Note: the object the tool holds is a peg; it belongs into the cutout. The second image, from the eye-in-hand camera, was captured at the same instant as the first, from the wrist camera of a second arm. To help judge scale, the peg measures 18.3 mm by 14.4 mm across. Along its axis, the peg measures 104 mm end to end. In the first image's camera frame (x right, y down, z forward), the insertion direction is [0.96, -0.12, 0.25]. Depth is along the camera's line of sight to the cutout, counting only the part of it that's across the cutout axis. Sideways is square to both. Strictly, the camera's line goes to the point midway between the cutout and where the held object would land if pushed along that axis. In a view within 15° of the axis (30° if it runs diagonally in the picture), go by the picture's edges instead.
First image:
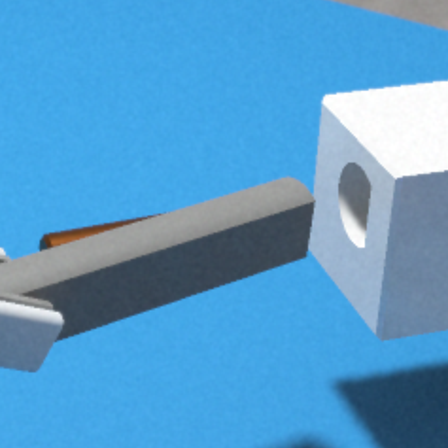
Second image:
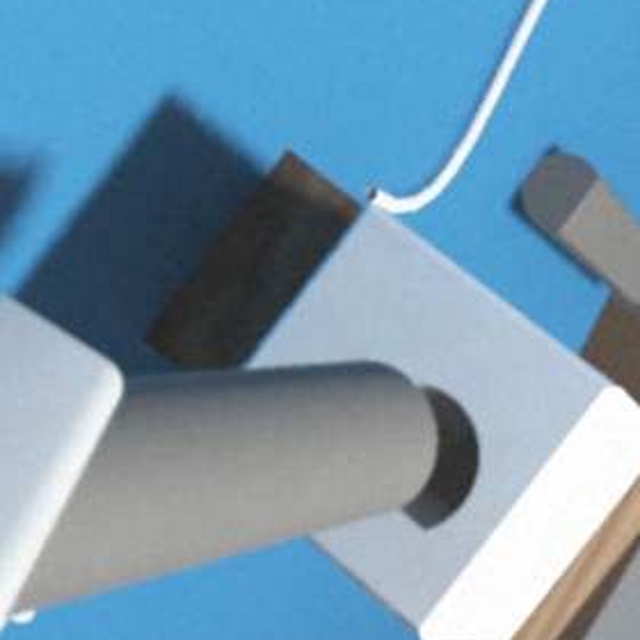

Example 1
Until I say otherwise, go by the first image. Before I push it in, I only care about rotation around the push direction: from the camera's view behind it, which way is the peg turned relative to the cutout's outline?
Clockwise
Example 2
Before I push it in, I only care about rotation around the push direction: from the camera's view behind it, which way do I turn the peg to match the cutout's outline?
Counterclockwise
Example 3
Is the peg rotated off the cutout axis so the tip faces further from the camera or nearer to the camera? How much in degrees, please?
Further, 12 degrees
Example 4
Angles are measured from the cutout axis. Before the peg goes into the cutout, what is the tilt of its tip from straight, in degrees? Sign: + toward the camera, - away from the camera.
-12°
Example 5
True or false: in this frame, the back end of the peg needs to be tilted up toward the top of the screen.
True
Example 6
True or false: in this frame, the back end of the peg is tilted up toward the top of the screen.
False
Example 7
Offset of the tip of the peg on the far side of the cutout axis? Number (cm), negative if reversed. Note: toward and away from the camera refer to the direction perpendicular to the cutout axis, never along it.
0.05
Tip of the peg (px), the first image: [296, 217]
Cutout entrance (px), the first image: [356, 204]
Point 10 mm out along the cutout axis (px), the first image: [315, 210]
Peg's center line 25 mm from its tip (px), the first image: [202, 247]
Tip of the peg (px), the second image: [365, 438]
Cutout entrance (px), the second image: [406, 457]
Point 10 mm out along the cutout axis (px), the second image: [383, 447]
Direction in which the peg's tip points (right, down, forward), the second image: [0.41, -0.04, 0.91]
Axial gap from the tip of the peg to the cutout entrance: 1.44 cm
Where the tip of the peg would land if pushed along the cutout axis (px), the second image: [400, 452]
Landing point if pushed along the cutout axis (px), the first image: [356, 208]
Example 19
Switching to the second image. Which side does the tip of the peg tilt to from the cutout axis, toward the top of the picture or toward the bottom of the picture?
Up
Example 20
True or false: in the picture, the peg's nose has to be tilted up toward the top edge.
False
